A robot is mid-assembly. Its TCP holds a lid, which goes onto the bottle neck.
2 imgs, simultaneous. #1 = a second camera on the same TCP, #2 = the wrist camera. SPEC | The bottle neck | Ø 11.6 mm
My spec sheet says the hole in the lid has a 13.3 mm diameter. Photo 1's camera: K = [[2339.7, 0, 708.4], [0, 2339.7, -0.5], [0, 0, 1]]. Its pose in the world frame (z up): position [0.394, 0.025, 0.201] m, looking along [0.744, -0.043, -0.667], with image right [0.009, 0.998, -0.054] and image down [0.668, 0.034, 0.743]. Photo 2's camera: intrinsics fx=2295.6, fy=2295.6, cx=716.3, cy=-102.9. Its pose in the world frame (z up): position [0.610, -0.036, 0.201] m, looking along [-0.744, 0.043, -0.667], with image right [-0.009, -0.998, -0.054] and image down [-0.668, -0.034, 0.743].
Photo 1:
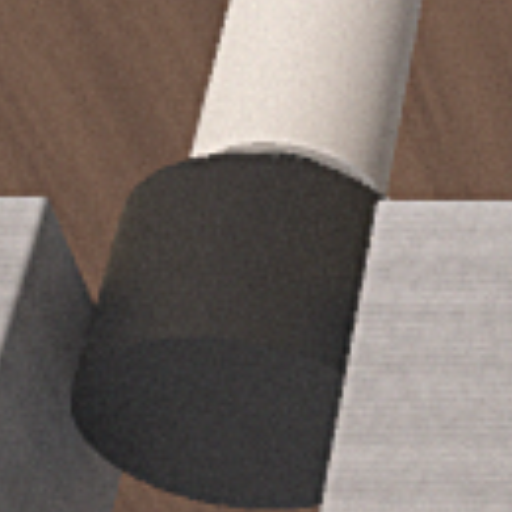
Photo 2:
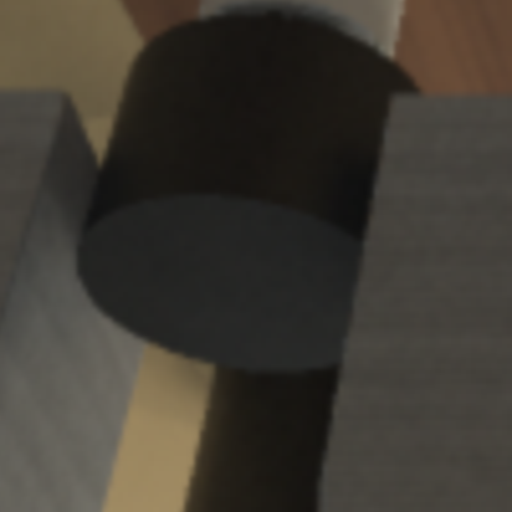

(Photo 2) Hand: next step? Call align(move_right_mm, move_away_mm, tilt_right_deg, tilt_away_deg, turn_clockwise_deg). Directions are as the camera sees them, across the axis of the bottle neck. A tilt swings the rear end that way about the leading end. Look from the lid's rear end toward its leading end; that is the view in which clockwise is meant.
align(0.0, -0.1, 0, 0, 0)
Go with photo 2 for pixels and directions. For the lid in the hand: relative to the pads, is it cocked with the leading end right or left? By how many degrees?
0°
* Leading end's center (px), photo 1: (274, 243)
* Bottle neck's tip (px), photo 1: (283, 201)
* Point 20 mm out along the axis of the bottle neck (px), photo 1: (217, 504)
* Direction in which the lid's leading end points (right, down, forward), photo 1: [0.05, -0.74, 0.67]
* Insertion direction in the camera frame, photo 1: [0.05, -0.74, 0.67]
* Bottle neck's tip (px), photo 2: (290, 62)
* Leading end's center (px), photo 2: (280, 105)
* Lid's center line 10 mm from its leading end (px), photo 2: (247, 251)
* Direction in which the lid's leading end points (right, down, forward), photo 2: [0.06, -0.74, 0.67]
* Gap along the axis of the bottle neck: 3 mm
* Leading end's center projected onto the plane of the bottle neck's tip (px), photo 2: (290, 63)
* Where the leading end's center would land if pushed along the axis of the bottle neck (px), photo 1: (283, 200)
